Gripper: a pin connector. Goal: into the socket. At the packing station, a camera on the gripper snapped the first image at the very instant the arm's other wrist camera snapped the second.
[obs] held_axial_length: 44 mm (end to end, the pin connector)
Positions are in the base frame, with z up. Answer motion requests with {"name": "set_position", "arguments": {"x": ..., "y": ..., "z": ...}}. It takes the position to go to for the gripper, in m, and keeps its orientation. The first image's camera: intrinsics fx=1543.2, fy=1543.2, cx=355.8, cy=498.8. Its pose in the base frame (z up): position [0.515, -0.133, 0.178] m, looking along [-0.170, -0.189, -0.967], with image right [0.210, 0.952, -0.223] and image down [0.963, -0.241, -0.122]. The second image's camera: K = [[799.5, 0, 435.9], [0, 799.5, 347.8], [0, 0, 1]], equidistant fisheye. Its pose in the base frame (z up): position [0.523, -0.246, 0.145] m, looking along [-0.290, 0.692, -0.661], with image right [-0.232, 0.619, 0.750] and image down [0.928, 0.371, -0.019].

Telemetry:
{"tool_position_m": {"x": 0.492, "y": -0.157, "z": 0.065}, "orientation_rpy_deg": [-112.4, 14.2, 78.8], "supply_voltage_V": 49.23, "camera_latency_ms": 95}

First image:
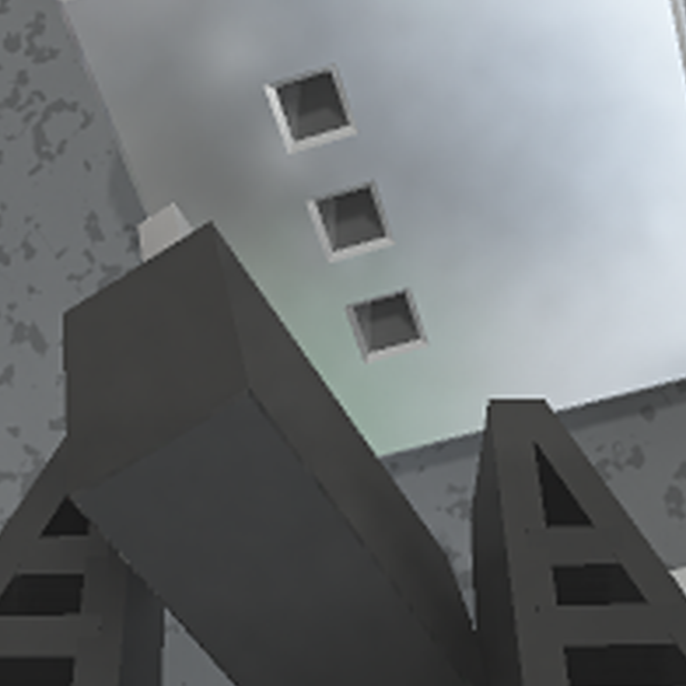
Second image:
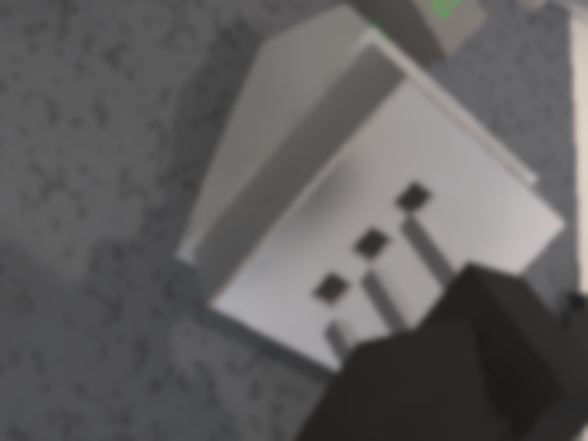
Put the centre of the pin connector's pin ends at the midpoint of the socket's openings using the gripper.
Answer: {"name": "set_position", "arguments": {"x": 0.480, "y": -0.147, "z": 0.051}}
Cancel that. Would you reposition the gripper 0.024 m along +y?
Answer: {"name": "set_position", "arguments": {"x": 0.492, "y": -0.133, "z": 0.065}}
